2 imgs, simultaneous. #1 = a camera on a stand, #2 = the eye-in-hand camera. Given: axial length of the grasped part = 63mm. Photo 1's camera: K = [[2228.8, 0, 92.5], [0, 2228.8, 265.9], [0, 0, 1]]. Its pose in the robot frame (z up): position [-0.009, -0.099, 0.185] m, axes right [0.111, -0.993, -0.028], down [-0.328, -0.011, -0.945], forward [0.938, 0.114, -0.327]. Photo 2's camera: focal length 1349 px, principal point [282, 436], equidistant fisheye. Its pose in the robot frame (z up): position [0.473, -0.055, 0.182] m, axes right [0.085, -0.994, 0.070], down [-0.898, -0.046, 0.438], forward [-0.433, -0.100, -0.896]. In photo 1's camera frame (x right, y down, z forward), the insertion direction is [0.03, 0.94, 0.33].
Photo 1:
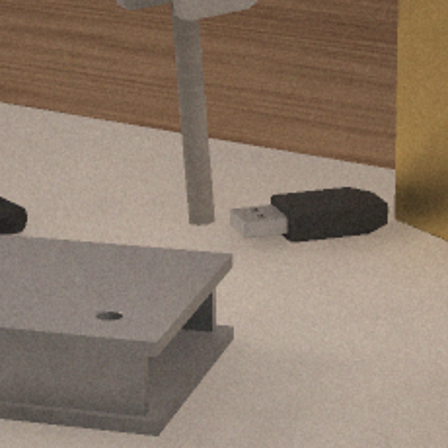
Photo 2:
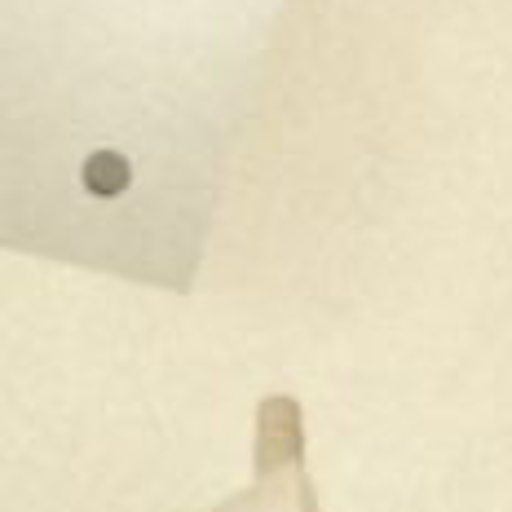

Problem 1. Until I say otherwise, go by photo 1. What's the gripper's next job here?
Swing the grasped part's tail end 3.9° right and 2.6° closer to the camera, pivoting on its tip. Shift the grasped part 19.3 mm left and 20.8 mm farther from the camera. Then push it straight in.
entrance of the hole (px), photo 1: [109, 315]
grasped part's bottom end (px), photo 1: [202, 221]
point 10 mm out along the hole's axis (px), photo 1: [108, 270]
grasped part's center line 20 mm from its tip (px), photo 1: [193, 123]
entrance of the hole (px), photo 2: [106, 174]
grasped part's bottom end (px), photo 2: [279, 415]
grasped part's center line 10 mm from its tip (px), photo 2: [279, 452]
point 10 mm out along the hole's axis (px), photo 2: [101, 196]
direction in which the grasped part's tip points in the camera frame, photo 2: [0.00, -0.40, 0.92]
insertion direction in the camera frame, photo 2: [-0.07, -0.44, 0.90]
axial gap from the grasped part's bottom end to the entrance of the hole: 27.1 mm
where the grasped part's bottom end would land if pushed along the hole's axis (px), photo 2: [265, 326]
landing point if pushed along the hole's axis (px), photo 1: [203, 349]
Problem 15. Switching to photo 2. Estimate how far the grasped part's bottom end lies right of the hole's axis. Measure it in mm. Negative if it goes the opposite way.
19.7
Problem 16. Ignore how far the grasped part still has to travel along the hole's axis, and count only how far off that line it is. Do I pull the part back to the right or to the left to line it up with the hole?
left
